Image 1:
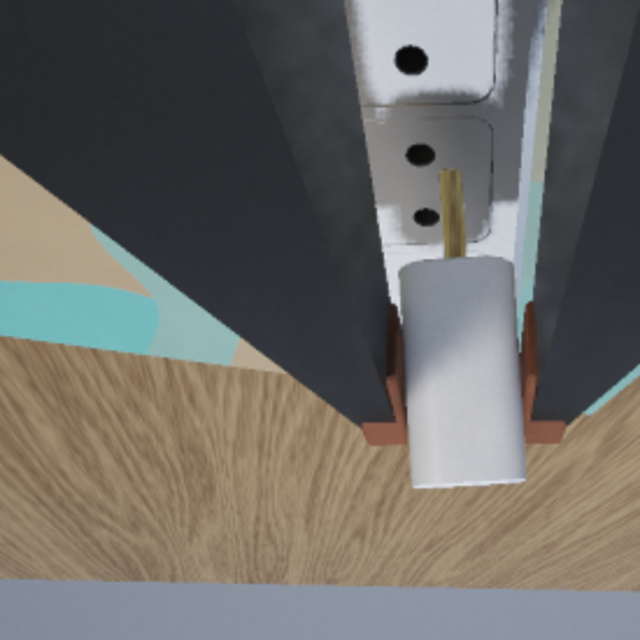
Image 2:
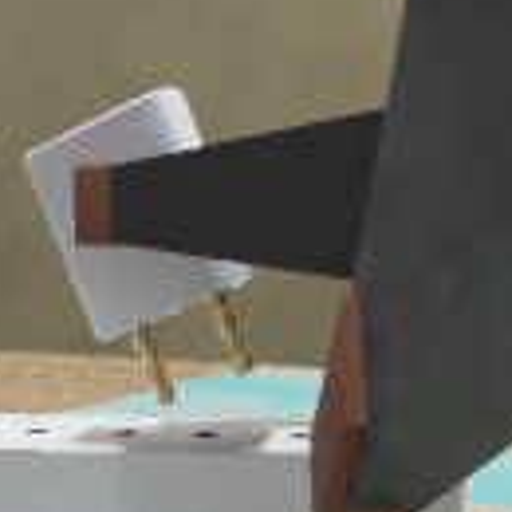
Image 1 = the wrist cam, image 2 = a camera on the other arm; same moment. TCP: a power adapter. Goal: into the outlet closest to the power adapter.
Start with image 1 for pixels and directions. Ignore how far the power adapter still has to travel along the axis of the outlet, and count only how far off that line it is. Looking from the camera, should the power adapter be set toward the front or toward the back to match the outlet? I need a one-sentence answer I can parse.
It should be set toward the back.
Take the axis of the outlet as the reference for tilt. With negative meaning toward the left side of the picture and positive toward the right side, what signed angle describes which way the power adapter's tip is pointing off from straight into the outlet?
-2°
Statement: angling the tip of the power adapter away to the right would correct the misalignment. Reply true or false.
true
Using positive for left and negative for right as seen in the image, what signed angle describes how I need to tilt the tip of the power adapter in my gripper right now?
-2°
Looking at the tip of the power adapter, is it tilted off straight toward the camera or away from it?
Toward
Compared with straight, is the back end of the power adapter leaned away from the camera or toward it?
Away from the camera
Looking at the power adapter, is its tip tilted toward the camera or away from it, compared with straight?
toward
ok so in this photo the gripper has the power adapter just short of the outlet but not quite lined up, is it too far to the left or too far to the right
too far to the right
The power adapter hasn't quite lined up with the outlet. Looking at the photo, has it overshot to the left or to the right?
It has overshot to the right.
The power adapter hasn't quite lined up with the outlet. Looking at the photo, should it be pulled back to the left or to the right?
It should be pulled back to the left.
